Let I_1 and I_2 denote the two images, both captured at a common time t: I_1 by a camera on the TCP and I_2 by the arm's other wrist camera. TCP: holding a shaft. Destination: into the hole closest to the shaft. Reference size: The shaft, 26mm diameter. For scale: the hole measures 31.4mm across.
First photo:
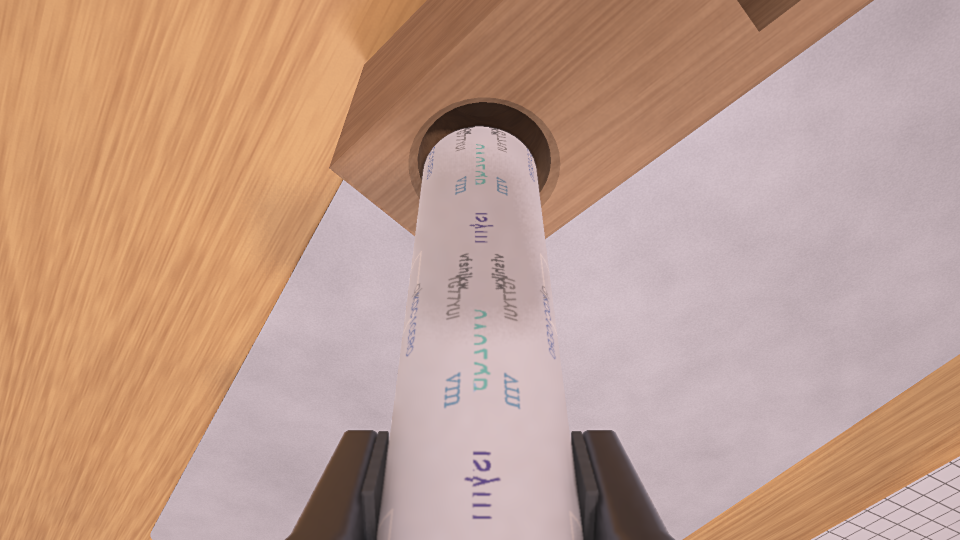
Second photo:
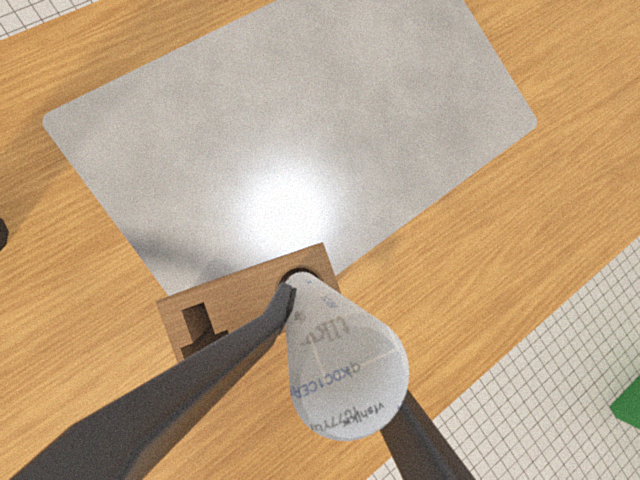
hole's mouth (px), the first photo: (484,168)
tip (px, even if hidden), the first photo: (479,173)
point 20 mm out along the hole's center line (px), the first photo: (484,217)
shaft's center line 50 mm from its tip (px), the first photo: (479,323)
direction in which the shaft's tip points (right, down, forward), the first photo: [0.00, -0.63, 0.78]
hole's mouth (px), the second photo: (300,289)
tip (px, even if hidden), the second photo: (301,290)
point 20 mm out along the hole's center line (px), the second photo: (302,294)
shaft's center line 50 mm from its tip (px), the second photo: (310,305)
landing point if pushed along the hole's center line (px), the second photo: (301,290)
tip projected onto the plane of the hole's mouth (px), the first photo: (480,168)
